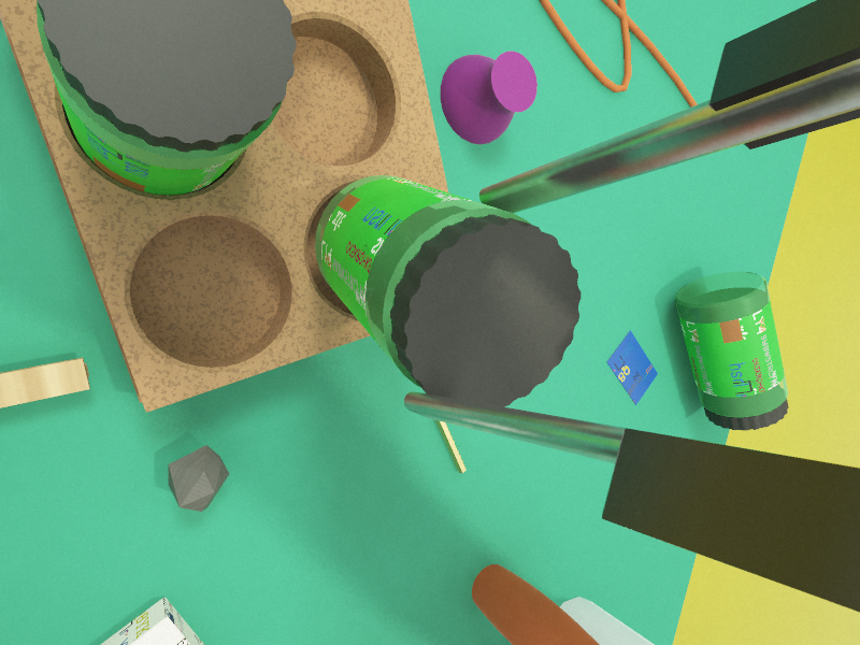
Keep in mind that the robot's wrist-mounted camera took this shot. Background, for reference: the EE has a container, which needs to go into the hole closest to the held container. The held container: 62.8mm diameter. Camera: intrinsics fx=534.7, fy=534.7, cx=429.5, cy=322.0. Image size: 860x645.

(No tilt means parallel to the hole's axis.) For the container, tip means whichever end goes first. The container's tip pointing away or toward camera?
away

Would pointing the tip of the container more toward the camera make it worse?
No

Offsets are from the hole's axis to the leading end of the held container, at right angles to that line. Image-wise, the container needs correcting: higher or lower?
Lower

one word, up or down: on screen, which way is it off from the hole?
up

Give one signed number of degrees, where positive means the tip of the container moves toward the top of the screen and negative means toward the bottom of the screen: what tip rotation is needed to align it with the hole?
-14
